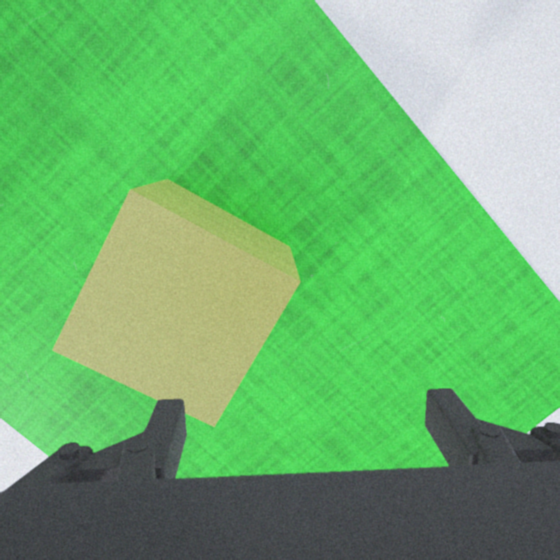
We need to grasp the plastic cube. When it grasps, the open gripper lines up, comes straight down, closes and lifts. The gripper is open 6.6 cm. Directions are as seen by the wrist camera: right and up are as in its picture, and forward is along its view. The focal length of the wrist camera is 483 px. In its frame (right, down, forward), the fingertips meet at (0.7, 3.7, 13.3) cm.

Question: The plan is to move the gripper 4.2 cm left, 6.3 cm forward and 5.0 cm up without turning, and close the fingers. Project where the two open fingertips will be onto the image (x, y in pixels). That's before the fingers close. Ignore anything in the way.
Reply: (111, 248) and (274, 243)

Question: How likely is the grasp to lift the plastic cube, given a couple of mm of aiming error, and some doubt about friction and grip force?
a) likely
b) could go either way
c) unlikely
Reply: c

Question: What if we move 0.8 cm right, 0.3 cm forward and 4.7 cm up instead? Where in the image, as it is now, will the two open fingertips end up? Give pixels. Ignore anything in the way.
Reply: (218, 245) and (450, 237)

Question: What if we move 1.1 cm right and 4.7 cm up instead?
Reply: (224, 247) and (462, 240)

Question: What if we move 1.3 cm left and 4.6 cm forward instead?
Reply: (175, 381) and (353, 374)

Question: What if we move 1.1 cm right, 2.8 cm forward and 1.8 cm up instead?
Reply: (235, 340) and (432, 333)

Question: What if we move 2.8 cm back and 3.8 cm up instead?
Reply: (160, 280) and (463, 270)

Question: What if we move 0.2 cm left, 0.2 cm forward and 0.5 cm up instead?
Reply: (181, 396) and (417, 386)

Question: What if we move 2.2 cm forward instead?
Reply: (200, 398) and (405, 390)
